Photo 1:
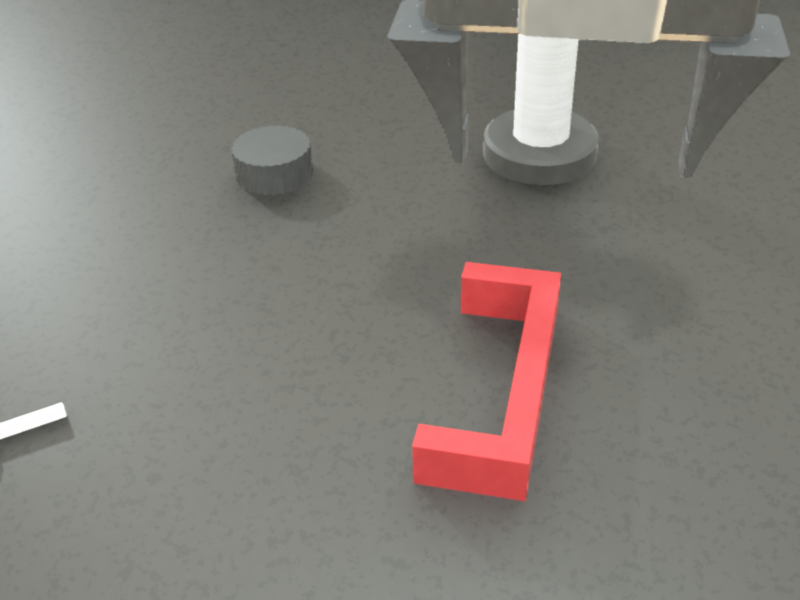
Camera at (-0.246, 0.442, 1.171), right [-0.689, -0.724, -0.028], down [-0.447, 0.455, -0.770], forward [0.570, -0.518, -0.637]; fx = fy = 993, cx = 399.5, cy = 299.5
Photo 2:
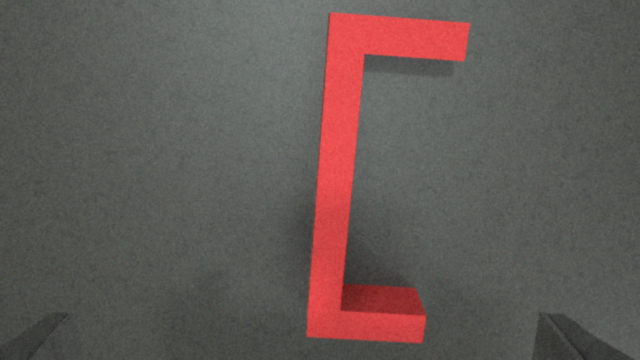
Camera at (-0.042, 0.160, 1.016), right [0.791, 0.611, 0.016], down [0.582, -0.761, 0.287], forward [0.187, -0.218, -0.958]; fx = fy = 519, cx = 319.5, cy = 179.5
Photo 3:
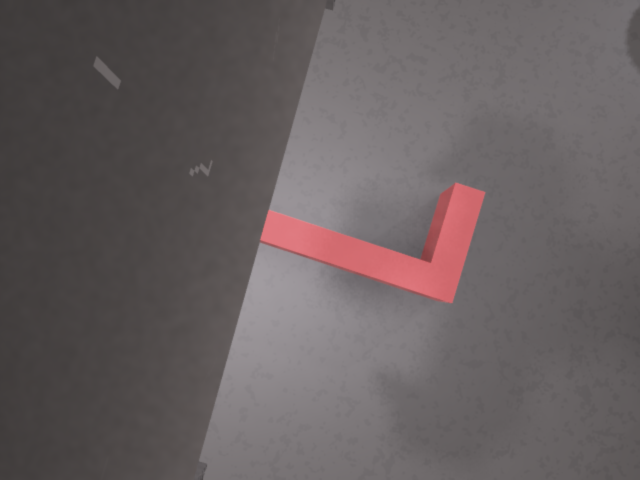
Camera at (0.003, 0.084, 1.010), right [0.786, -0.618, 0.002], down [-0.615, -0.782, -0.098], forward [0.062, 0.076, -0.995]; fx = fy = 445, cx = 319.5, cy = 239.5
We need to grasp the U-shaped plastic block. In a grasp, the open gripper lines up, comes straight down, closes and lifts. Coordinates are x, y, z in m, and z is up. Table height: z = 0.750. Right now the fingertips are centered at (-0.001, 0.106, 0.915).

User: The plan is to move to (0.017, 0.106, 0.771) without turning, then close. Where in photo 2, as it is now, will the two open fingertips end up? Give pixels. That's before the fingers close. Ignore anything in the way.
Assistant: (236, 190) and (440, 191)

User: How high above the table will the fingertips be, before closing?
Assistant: 0.021 m

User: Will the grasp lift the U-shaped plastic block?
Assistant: Yes.

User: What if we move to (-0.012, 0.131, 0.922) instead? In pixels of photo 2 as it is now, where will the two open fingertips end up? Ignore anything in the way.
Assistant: (84, 244) and (596, 246)

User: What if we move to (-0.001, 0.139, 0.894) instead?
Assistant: (185, 198) and (592, 200)
